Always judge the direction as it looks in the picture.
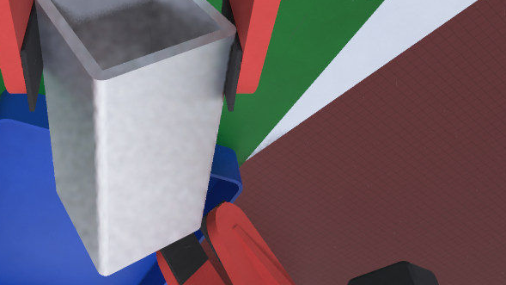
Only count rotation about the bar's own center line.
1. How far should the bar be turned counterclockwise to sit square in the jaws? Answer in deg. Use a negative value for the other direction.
-29
